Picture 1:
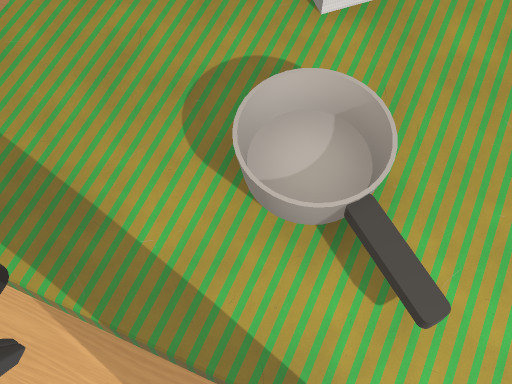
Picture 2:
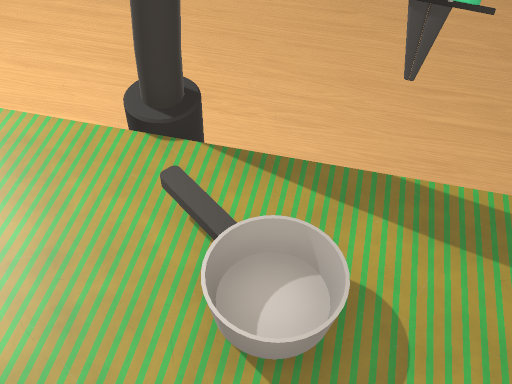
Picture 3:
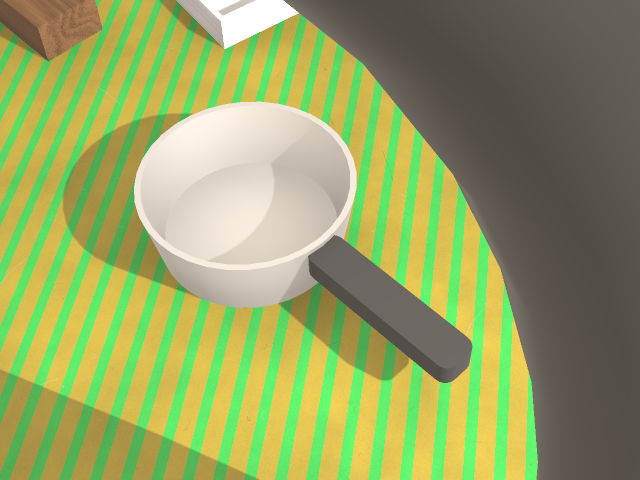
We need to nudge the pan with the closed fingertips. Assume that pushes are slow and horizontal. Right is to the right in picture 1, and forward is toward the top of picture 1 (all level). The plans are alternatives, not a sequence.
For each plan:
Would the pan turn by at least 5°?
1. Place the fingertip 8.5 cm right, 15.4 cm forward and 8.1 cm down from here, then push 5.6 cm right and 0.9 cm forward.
No
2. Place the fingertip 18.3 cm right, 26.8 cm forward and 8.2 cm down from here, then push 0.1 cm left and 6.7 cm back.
No
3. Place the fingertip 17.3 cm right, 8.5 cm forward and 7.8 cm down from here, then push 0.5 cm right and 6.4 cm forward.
No
